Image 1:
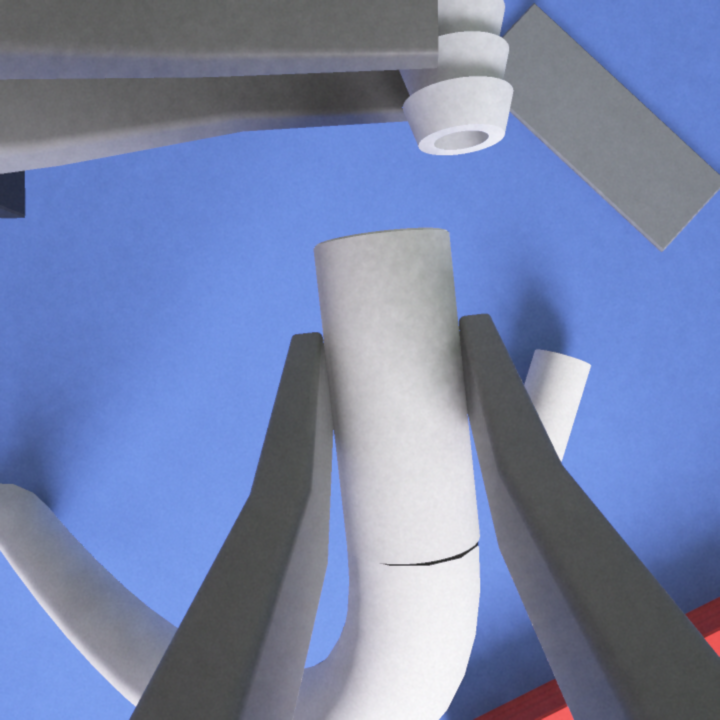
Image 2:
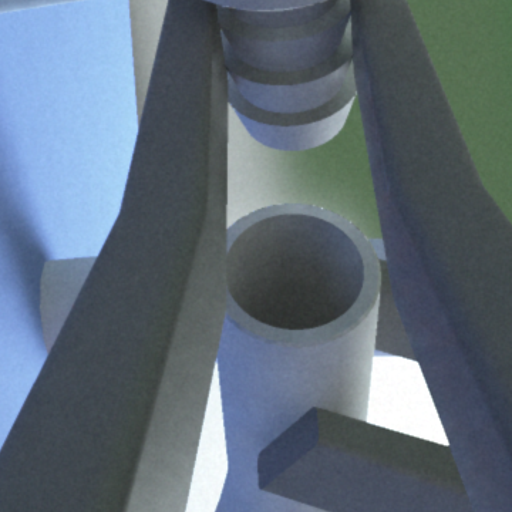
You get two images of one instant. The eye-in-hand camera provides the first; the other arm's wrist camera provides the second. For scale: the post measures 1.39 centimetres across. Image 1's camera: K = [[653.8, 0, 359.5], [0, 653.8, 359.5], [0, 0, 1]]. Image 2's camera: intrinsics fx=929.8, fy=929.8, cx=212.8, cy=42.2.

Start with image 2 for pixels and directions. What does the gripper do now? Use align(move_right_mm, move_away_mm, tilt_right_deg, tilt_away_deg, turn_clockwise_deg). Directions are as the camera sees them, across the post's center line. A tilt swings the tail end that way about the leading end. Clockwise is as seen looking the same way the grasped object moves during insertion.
align(1.8, 11.3, 4, -1, 0)
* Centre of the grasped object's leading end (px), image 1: (380,239)
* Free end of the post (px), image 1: (461,140)
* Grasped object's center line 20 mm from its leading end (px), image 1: (397,391)
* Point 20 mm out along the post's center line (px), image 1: (476,297)
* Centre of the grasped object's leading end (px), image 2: (293,268)
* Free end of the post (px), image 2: (294,112)
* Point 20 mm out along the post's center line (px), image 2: (306,233)
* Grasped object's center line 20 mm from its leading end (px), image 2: (294,372)
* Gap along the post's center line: 11.1 mm
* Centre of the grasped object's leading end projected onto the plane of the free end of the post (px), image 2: (285,197)
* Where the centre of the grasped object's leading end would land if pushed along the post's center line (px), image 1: (372,154)
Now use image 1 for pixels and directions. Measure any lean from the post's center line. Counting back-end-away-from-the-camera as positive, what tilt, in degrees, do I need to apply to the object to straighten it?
-4.1 degrees
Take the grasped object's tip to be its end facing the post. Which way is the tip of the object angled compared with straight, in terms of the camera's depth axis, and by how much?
Toward the camera, 4.1°
